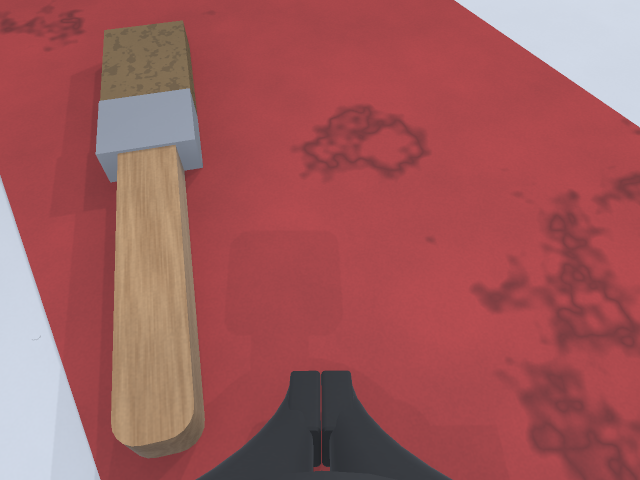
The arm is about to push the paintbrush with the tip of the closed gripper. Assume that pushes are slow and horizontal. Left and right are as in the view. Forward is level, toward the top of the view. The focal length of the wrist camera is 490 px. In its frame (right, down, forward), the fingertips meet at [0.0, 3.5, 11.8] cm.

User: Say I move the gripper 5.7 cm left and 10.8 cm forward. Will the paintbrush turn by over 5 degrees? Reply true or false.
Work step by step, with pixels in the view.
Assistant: The push goes from [320, 387] to [166, 96].
In the view, it goes mostly up.
The center of mass is at [152, 164].
The push's line passes right of the center of mass.
Pushing up, right of the center of mass, turns it counterclockwise.
Answer: true

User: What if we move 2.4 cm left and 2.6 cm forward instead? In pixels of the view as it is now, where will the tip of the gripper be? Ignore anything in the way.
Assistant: [233, 293]

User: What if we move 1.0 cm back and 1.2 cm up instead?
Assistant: [320, 416]

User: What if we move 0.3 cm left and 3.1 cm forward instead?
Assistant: [308, 277]

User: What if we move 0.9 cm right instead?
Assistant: [359, 387]

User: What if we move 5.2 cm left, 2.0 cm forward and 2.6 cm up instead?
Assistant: [83, 256]
